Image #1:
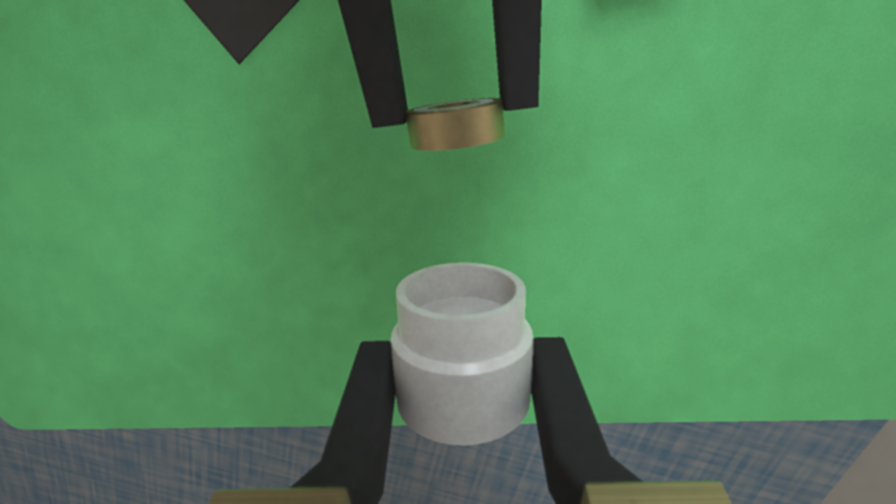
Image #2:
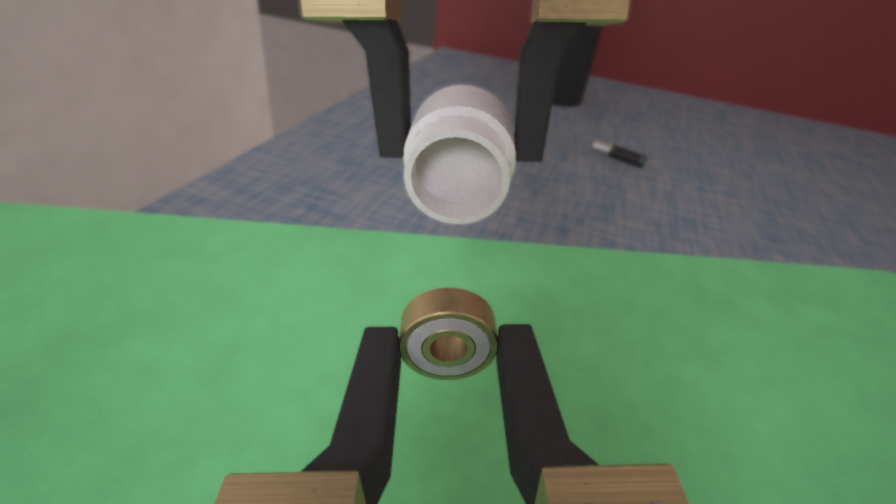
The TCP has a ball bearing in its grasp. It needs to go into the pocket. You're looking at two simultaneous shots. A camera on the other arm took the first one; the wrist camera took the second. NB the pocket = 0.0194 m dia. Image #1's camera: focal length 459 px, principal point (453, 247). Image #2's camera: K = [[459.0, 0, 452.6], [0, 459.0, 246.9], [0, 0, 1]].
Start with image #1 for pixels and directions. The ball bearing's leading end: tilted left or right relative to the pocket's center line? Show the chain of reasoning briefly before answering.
Leading end at (457, 140)
10 mm back along its center line: (451, 86)
If it were straight, that would be at (456, 86)
The difference has a component of 5.0 px left
At about 5.3 px/mm, that's 5.0 / 5.3 = 0.9 mm
Its rear end leans asin(0.9 / 10) = 5° that way, so its leading end points right
Final answer: right
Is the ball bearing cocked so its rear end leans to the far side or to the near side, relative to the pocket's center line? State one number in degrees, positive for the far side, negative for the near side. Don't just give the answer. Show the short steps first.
If it were straight, the ball bearing would be seen about 82° from end-on
It's seen about 81° from end-on
Its rear end leans 82 - 81 = 1° to the near side, so its leading end points to the far side
Final answer: -1
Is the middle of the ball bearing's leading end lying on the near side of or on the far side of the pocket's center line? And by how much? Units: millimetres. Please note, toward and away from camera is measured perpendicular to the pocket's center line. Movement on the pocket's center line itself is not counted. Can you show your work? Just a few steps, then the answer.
Image #1: leading end at (457, 140), pocket at (460, 287)
Image #2: leading end at (448, 323), pocket at (456, 180)
Let g be the gap along the axis, d the offset away from image #1's camera, and s the offset to the right in image #1
s ≈ 0.1 mm
In image #1 it looks 28.9 mm out along the axis: 0.9 g + 0.44 d = 28.9
In image #2 it looks 28.1 mm out along the axis: 0.49 g + 0.87 d + 0.11 s = 28.1
Solving: g = 22.5 mm, d = 19.6 mm
Final answer: 19.6 mm to the far side
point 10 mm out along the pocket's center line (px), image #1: (459, 233)
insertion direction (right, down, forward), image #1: [0.03, 0.93, 0.36]
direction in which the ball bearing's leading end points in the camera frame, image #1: [0.12, 0.92, 0.38]
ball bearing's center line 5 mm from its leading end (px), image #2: (448, 342)
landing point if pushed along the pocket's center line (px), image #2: (456, 253)
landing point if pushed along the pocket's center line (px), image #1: (460, 247)
